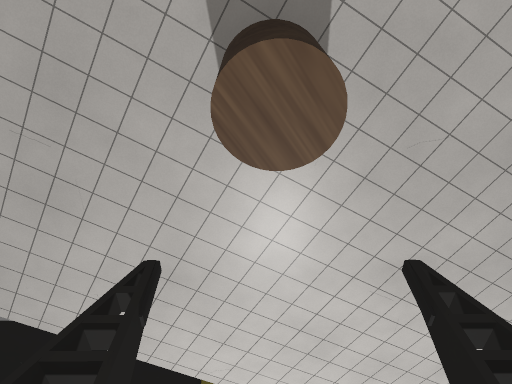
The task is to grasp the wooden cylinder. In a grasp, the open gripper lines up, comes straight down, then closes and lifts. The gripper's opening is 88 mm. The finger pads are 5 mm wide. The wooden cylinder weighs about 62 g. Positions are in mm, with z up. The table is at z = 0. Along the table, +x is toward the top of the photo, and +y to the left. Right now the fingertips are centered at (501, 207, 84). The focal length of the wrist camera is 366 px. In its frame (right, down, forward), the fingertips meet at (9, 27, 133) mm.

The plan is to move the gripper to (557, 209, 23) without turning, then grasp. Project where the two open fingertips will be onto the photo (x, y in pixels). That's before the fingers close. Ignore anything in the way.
(170, 65) and (378, 65)

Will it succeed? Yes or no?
Yes

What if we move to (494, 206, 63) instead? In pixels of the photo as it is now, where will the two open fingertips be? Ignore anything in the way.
(177, 240) and (386, 240)

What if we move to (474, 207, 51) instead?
(183, 258) and (367, 258)
